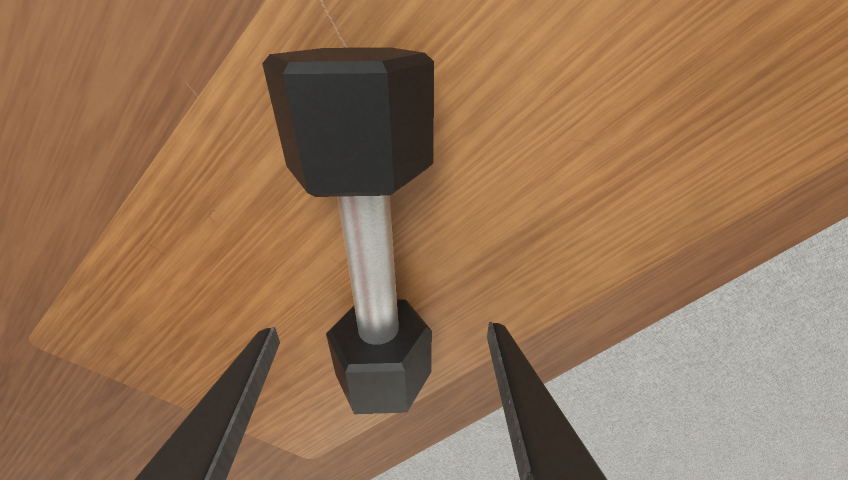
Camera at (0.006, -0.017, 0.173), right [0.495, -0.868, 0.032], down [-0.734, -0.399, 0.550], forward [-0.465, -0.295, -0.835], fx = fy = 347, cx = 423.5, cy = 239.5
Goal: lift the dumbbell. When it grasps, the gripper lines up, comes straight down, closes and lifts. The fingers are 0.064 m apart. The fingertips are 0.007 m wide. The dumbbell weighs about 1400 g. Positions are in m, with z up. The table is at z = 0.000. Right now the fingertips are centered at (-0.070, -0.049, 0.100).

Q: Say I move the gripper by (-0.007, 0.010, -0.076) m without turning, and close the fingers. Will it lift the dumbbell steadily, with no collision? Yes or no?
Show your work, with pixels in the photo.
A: Open fingertips: (302, 214) and (433, 212)
Their height above the table: 0.024 m
Way in: clear.
The fingers overlap it by 0.016 m from their tips.
Width at the pads: 0.023 m
Once gripped, the pads press on it head-on.
Weight: about 1400 g
Center of mass: (371, 262), 0.026 m horizontally from the middle of where it's gripped
That's more twist than the pads can resist.
Answer: No

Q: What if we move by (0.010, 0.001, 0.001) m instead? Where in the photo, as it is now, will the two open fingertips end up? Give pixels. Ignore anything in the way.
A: (281, 315) and (504, 309)

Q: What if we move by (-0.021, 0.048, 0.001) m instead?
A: (91, 328) and (314, 322)
